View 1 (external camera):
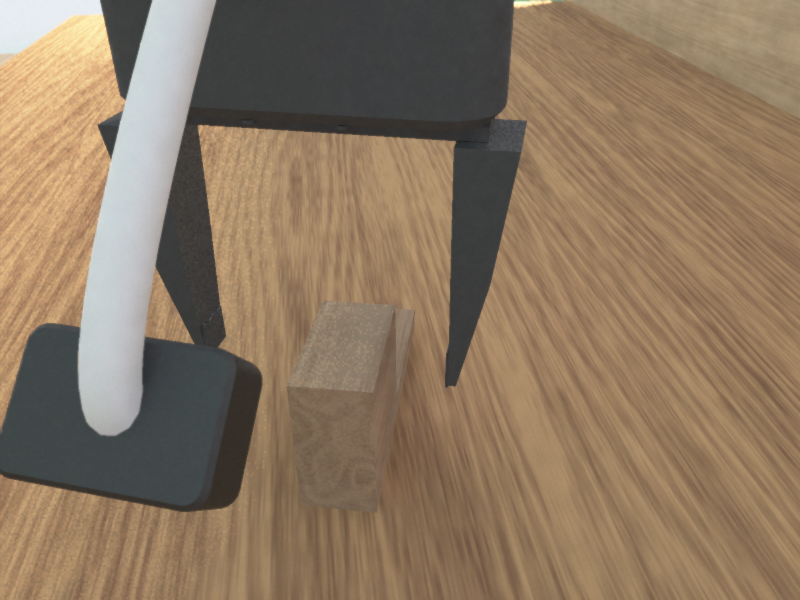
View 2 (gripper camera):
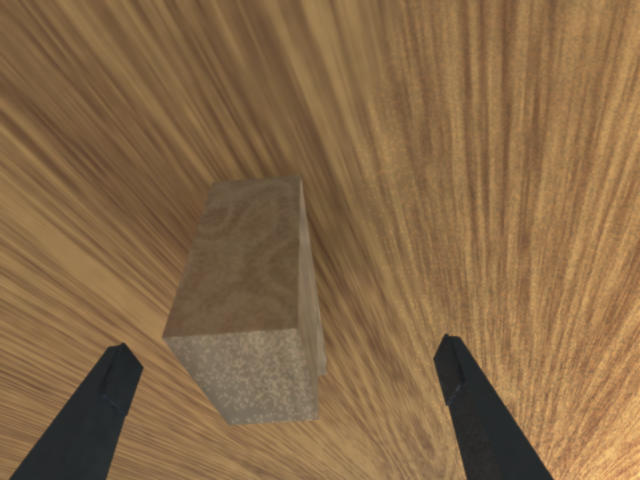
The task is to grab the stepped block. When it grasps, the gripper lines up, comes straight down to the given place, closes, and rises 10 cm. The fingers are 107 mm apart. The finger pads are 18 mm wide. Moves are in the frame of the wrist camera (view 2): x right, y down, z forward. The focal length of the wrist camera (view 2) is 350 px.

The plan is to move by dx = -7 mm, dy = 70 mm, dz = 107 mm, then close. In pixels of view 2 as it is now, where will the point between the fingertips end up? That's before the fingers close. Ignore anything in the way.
[291, 406]

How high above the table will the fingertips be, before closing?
26 mm

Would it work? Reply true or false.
false
